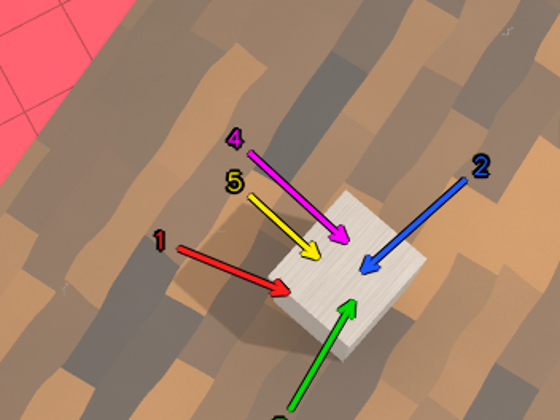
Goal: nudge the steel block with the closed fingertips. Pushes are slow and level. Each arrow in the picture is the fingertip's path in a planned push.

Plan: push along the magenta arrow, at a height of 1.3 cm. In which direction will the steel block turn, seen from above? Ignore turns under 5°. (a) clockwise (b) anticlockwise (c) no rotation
a
